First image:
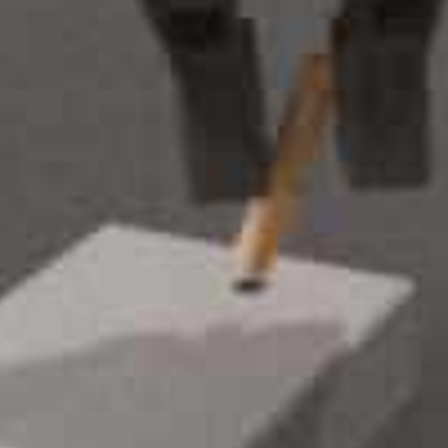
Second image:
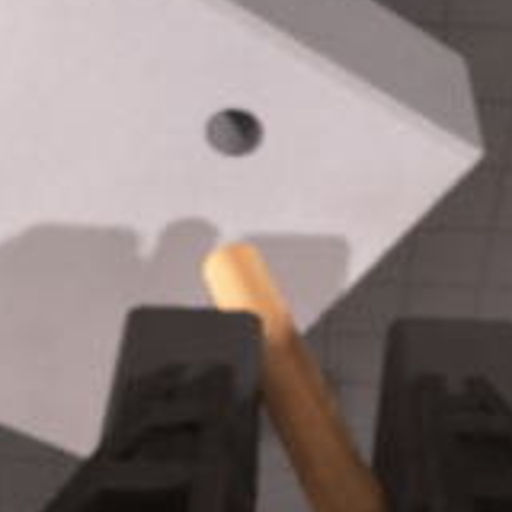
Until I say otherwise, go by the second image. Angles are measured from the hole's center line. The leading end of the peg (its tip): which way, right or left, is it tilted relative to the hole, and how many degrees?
Left, 22°

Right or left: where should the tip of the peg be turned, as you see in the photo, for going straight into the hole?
right

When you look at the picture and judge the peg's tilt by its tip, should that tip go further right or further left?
The tip should go further right.

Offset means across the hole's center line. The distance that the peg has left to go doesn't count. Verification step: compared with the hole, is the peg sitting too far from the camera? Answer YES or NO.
YES
